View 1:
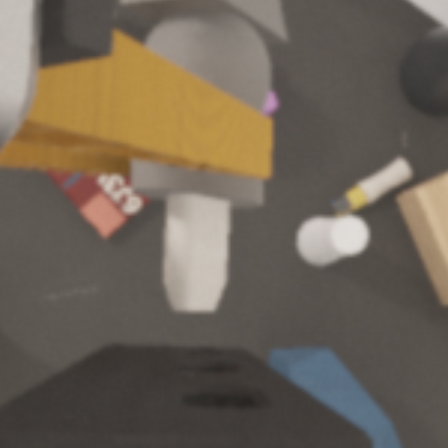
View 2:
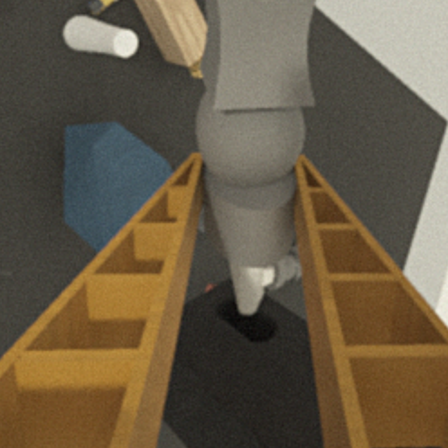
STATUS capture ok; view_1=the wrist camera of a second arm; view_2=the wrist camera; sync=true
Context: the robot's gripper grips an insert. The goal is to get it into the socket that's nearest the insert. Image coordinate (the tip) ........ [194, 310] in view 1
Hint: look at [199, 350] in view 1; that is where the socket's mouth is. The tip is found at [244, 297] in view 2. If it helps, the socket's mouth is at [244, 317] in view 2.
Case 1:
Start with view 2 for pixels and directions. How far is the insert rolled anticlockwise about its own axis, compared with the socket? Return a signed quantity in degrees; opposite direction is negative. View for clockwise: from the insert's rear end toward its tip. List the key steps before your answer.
Across its tip, its midline runs from [236, 298] to [253, 296]
Matched to the socket, that would run from [238, 301] to [251, 293]
So it's rolled about 32° clockwise
So: -32
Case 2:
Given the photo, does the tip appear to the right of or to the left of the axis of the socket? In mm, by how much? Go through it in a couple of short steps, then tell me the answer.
Tip at [244, 297], socket at [244, 317]
Gap along the axis ≈ 9.0 mm
Pushed straight in, it lands at [245, 324]
Its miss has a component of 1.1 px to the right
Scale that way ≈ 3.5 px/mm
Offset = 1.1 / 3.5 = 0.3 mm
So: Right, 0.3 mm
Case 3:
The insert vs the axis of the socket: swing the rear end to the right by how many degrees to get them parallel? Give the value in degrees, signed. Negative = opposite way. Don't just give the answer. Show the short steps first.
Tip at [244, 297]
50 mm back along its center line: [249, 131]
If it were straight, that would be at [241, 129]
The difference has a component of 7.9 px to the right
At about 3.96 px/mm, that's 7.9 / 3.96 = 2.0 mm
Its rear end leans asin(2.0 / 50) = 2° that way, so its tip points to the left
So: -2
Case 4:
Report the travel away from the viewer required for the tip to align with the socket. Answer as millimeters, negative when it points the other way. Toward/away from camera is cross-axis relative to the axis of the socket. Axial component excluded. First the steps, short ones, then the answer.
View 2: tip at [244, 297], socket at [244, 317]
View 1: tip at [194, 310], socket at [199, 350]
Let g be the gap along the axis, d the offset away from view 2's camera, and s the offset to the right in view 2
s ≈ 0.3 mm
In view 2 it looks 5.0 mm out along the axis: 0.76 g + 0.65 d = 5.0
In view 1 it looks 8.9 mm out along the axis: 1.0 g + 0.04 d - 0.04 s = 8.9
Solving: g = 9.0 mm, d = -2.9 mm
So: 2.9
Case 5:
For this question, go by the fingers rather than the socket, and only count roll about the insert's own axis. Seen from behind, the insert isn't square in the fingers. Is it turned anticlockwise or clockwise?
anticlockwise
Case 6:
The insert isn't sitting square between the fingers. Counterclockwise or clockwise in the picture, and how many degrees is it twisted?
Counterclockwise, 11°
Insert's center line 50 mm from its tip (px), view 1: [205, 81]
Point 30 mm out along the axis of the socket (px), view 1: [204, 216]
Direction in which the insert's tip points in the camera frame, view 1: [-0.05, 1.00, 0.04]
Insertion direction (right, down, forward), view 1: [-0.04, 1.00, -0.01]
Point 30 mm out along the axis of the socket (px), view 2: [242, 224]
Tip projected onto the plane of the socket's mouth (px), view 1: [192, 351]
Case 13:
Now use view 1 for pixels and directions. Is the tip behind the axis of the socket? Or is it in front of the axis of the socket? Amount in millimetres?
In front, 2.5 mm
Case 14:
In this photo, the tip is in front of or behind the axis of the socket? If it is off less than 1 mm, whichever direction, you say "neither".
In front
